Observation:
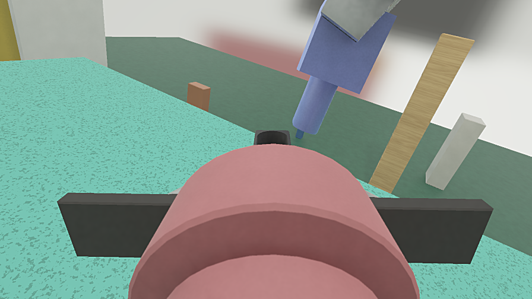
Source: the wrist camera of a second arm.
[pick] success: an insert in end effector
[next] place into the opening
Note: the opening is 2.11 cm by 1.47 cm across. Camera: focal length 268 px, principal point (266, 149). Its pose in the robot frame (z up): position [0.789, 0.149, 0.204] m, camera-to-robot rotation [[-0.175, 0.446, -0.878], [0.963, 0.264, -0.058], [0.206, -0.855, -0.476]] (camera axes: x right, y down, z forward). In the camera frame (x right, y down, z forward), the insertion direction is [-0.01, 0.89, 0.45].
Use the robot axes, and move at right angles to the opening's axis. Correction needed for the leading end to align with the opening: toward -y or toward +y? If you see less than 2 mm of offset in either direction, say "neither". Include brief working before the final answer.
Move to the right ≈ -14.5 mm, along [-0.08, 0.98, 0.20]
Move away from the viewer ≈ -4.3 mm, along [-1.00, -0.08, -0.02]
y: -14.5 × 0.98 + -4.3 × -0.08 = -13.9 mm
So: -y

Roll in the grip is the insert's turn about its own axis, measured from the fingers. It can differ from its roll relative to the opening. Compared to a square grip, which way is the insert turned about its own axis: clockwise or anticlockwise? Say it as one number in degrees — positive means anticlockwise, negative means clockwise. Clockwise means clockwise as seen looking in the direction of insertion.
10

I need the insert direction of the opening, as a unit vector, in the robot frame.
[0.00, 0.20, -0.98]

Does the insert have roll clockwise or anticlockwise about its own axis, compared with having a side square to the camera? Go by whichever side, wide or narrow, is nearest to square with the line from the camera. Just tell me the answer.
anticlockwise

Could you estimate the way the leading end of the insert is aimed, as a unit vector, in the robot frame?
[0.18, -0.12, -0.98]

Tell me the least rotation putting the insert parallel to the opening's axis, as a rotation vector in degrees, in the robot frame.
[18, 10, 2]

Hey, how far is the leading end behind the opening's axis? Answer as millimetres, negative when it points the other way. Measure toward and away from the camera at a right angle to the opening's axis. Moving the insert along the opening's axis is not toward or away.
4.3

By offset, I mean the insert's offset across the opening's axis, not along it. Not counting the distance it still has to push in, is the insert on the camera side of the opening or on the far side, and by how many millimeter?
On the far side, 4.3 mm.

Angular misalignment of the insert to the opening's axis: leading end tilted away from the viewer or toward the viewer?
toward

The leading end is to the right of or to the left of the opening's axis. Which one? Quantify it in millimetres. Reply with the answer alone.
right, 14.5 mm
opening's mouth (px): (272, 139)
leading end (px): (304, 127)
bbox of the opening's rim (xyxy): [256, 130, 288, 149]
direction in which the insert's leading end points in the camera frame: [-0.34, 0.88, 0.31]
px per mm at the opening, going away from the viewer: 0.9
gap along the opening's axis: 5.0 mm
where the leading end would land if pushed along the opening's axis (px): (303, 137)
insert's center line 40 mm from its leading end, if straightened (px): (310, 35)
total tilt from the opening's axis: 21°
